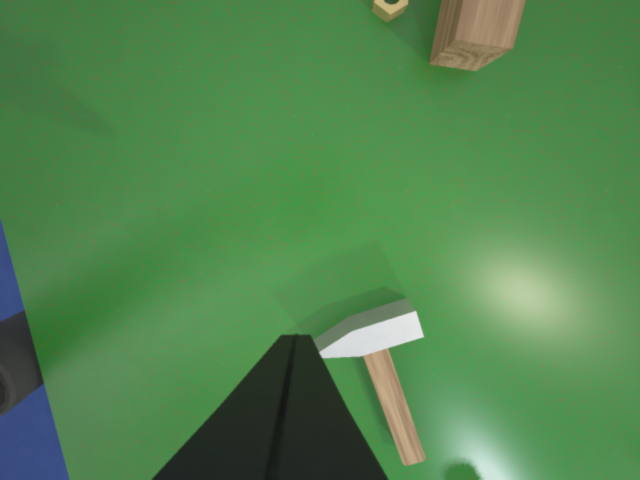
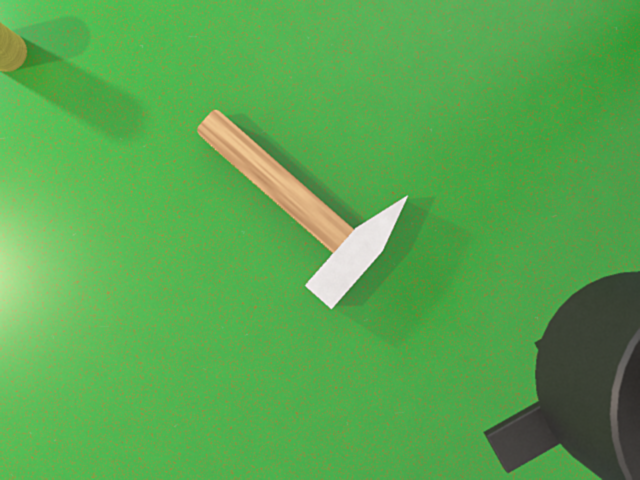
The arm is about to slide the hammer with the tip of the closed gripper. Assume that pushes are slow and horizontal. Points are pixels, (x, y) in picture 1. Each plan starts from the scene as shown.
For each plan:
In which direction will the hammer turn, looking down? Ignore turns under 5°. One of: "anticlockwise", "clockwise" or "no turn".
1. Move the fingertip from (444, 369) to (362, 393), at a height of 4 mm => clockwise
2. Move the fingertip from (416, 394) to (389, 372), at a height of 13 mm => clockwise
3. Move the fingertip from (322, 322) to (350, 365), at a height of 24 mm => anticlockwise
